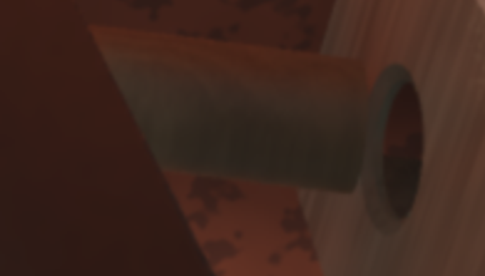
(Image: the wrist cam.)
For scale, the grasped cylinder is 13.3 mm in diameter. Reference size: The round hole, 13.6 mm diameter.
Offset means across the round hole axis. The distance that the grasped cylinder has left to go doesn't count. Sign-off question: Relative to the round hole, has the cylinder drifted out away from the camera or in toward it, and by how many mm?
Out away from the camera, 2 mm

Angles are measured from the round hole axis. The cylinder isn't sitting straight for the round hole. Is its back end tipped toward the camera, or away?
Away

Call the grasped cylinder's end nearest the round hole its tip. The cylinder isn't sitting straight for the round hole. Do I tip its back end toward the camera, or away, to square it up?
Toward

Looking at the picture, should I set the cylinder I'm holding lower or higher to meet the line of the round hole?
lower
